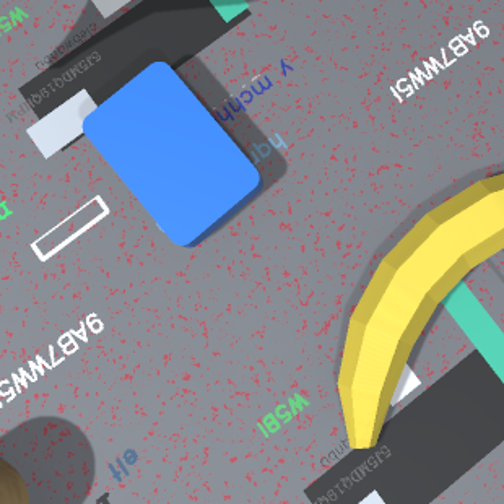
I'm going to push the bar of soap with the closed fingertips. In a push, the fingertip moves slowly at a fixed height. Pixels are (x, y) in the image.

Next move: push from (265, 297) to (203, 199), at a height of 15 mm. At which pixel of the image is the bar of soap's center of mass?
(174, 154)

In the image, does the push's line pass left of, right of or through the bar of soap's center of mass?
Through it

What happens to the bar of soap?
It slides along with almost no turn.
